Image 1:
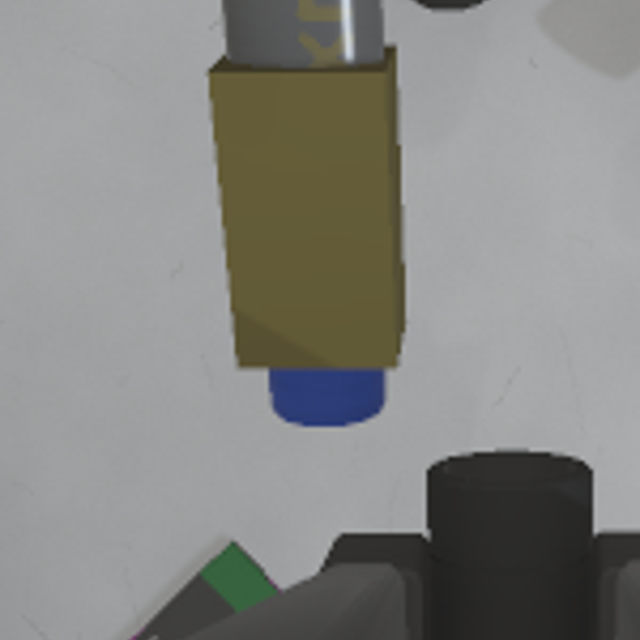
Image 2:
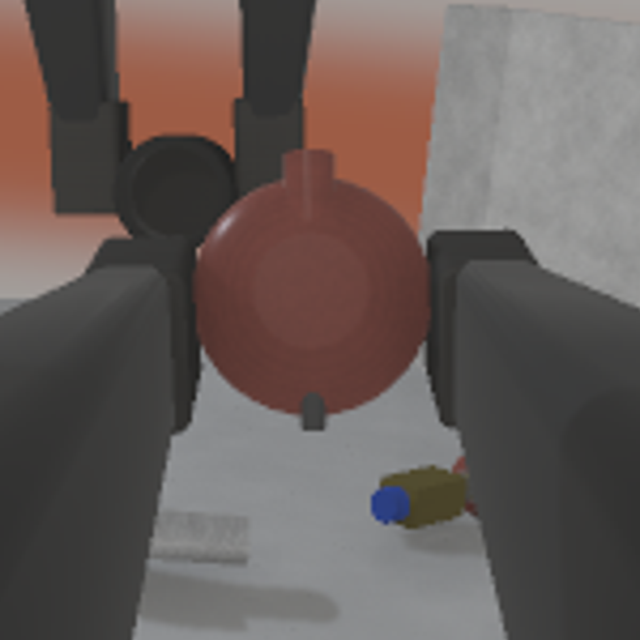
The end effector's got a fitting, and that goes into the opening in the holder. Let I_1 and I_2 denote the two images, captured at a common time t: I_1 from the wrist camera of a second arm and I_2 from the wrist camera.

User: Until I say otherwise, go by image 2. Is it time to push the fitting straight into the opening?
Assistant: Not yet. Tilt the fitting's rear end 12.6 degrees toward the bottom of the picture, pivoting on its tip. Shift the fitting 20.5 mm to the left and 19.9 mm toward the top of the picture. Then slide it straight in.
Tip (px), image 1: (329, 405)
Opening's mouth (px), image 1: (509, 467)
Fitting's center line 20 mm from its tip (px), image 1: (317, 227)
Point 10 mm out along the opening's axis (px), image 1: (508, 366)
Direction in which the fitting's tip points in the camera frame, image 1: [-0.01, 0.86, 0.51]
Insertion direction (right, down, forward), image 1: [0.01, 0.95, 0.31]
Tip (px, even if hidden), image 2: (320, 339)
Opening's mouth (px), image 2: (172, 194)
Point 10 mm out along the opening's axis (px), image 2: (164, 197)
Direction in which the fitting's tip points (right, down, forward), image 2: [0.02, 0.10, 0.99]
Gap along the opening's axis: 2.7 mm
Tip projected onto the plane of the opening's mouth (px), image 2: (321, 336)
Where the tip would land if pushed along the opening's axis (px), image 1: (330, 429)
